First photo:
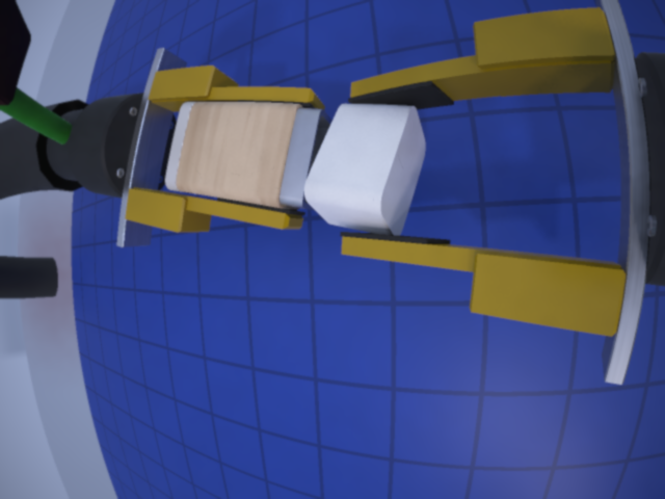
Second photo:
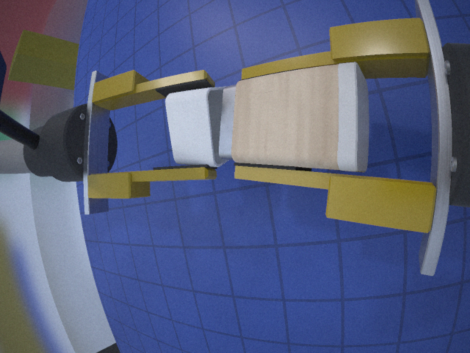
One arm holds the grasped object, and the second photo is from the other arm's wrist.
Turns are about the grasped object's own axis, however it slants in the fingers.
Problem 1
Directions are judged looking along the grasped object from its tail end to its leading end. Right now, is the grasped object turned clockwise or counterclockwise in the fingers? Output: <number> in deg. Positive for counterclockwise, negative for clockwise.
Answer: -22

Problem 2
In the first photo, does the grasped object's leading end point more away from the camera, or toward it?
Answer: Away
